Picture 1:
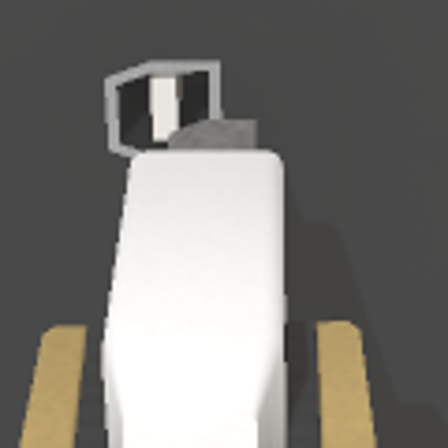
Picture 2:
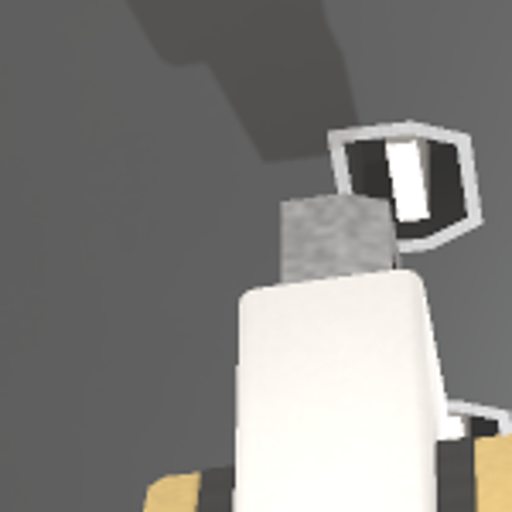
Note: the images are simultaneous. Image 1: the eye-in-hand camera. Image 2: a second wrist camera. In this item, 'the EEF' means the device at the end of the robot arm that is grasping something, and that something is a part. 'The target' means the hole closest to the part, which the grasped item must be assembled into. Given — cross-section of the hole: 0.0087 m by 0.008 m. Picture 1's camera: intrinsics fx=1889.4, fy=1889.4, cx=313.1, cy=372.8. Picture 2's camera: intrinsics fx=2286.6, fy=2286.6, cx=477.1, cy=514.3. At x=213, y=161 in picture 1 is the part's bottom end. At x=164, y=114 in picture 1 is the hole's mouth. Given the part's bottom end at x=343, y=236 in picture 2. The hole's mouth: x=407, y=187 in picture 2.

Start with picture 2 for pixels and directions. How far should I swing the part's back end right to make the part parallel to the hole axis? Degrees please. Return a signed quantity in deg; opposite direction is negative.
-2
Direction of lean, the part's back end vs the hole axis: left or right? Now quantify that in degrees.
right, 2°
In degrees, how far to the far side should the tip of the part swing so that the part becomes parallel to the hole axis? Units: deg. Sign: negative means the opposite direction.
8
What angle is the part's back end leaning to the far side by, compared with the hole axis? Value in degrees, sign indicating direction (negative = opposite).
8
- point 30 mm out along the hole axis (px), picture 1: x=150, y=329
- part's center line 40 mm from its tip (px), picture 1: x=195, y=423
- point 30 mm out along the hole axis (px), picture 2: x=407, y=436
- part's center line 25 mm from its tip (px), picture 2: x=349, y=493
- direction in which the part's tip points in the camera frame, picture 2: [-0.05, -0.73, 0.69]
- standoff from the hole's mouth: 7 mm
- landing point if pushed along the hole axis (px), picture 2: x=345, y=188
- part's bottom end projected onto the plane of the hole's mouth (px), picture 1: x=214, y=119
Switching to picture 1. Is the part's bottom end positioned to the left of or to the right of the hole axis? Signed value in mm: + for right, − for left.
4
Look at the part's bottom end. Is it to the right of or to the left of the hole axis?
right
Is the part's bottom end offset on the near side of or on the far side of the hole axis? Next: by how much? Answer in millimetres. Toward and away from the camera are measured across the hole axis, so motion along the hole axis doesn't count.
0 mm
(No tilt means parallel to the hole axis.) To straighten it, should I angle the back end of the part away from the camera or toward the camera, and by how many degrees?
Away from the camera, 8 degrees
